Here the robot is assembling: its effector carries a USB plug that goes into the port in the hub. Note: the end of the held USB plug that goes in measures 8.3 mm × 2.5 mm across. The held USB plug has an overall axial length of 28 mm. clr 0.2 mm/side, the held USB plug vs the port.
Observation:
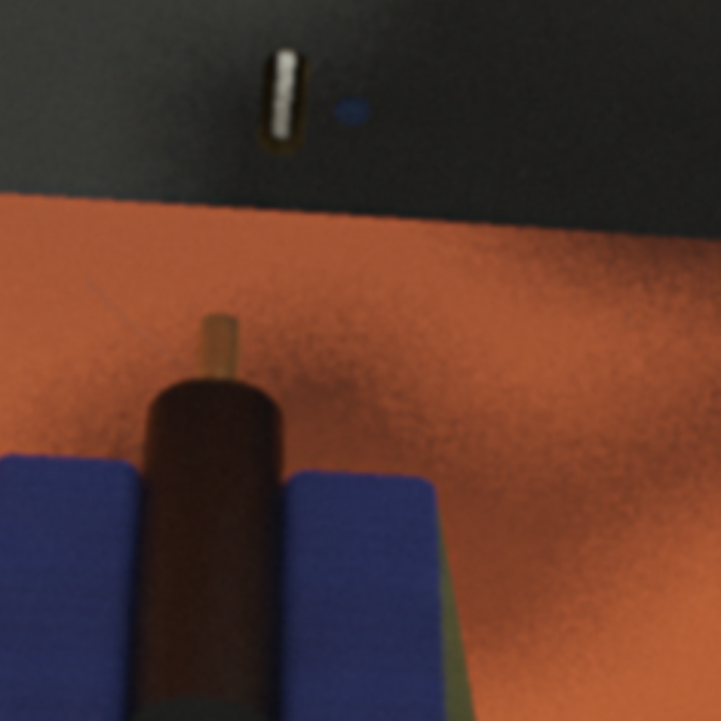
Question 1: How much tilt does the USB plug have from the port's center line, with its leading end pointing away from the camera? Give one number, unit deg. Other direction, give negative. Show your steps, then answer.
If it were straight, the USB plug would be seen about 47° from end-on
It's seen about 47° from end-on
Its back end leans 47 - 47 = 0°
So: 0

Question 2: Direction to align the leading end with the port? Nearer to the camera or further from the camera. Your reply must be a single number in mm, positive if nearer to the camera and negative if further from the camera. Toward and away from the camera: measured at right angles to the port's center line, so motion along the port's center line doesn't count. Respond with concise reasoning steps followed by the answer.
Leading end at (217, 359), port at (283, 104)
Gap along the axis ≈ 15.3 mm
Pushed straight in, it lands at (225, 178)
Its miss has a component of 77.1 px further from the camera
Scale that way ≈ 12.08 px/mm
Offset = 77.1 / 12.08 = 6.4 mm
So: 6.4
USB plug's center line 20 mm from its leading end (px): (205, 647)
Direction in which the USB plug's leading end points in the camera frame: [0.07, -0.59, 0.80]
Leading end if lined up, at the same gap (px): (280, 283)
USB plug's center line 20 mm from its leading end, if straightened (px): (205, 647)
